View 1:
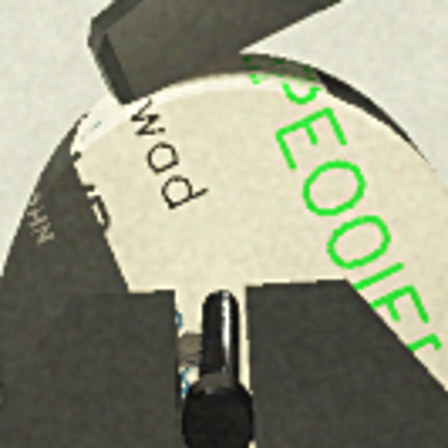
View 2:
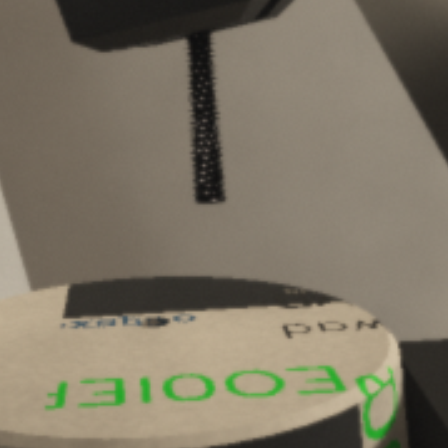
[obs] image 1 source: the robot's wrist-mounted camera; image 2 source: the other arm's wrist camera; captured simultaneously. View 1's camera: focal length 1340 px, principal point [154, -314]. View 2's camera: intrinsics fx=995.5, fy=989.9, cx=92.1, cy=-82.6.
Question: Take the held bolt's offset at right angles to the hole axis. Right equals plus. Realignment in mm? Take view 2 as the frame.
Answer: -6 mm

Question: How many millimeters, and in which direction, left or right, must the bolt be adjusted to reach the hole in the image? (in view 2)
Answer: 6 mm, left

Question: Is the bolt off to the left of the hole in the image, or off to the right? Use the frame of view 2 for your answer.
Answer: It's off to the right.

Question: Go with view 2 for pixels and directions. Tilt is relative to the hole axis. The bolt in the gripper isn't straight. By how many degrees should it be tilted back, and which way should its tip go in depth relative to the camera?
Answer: 2°, tip away from the camera

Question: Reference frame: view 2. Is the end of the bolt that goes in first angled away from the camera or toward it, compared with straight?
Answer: toward

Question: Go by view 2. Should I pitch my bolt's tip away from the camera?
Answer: Yes.

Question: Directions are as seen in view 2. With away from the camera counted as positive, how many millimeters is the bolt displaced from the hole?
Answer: -5 mm

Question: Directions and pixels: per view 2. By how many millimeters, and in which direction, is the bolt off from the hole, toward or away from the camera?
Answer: 5 mm toward the camera

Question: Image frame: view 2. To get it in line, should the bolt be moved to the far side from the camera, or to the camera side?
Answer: To the far side from the camera, 5 mm.
